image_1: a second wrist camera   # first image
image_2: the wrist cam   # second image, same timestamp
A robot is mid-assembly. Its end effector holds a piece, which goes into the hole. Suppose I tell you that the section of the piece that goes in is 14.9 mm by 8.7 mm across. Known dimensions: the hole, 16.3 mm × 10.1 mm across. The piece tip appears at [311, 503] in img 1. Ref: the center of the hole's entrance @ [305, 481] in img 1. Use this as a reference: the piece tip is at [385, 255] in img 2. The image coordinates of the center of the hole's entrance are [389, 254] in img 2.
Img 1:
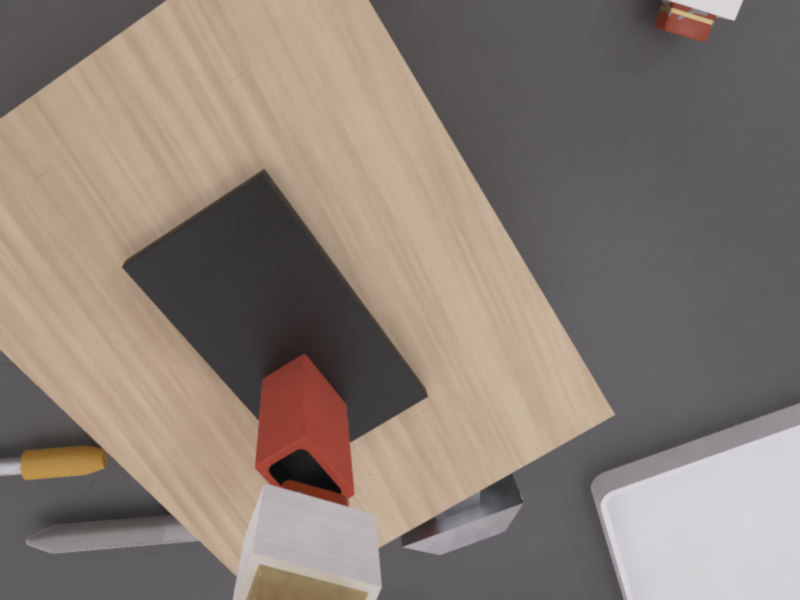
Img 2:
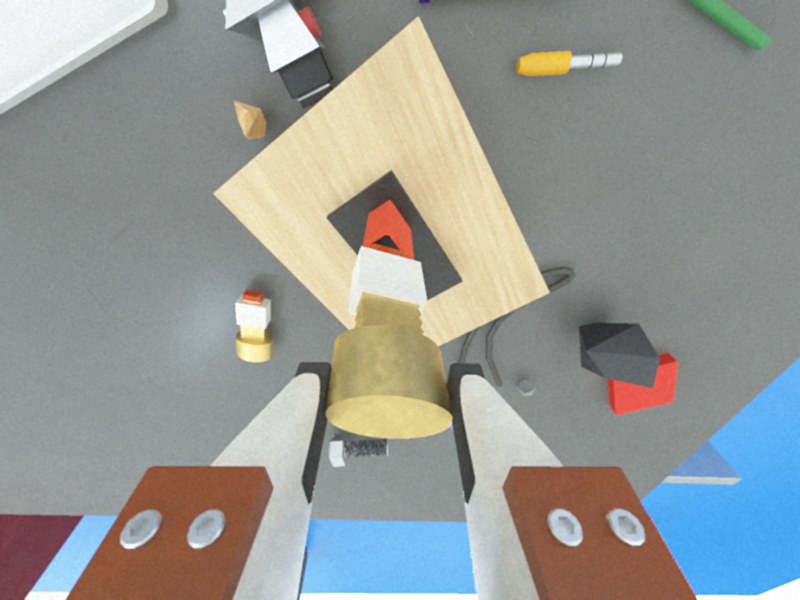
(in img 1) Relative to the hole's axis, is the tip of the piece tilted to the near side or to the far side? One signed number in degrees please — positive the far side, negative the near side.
7.9
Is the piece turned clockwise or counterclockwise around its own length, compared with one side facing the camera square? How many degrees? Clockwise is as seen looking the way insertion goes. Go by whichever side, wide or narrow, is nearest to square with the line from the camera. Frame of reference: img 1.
clockwise, 16.0°
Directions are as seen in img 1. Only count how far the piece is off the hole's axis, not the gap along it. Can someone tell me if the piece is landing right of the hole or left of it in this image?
It's landing right of it.
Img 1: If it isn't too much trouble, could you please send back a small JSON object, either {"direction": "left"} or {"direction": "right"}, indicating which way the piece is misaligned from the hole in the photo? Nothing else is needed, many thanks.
{"direction": "right"}
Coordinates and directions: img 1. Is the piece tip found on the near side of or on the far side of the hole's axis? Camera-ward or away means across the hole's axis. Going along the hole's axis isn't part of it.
far side
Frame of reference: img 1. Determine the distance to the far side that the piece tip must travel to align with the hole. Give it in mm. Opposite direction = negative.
-2
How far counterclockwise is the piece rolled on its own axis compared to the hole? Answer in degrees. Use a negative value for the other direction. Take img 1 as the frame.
36.8
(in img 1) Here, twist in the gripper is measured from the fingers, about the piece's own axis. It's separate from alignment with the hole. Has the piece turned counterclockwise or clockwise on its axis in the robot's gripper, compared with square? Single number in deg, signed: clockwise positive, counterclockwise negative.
18.2
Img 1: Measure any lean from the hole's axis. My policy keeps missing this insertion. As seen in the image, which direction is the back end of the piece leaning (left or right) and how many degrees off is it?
Left, 2.3 degrees
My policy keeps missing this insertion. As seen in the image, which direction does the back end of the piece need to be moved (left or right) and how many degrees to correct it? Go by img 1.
Right, 2.3 degrees
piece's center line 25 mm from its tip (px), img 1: [307, 578]
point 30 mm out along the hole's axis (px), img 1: [306, 585]
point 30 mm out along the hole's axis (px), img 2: [387, 293]
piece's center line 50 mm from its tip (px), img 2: [389, 353]
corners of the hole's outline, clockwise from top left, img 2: [368, 245], [387, 233], [409, 262], [390, 273]
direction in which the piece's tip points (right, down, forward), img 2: [-0.05, -0.68, 0.73]
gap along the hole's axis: 5 mm
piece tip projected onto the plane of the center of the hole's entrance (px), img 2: [386, 250]
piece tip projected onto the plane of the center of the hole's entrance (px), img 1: [311, 488]
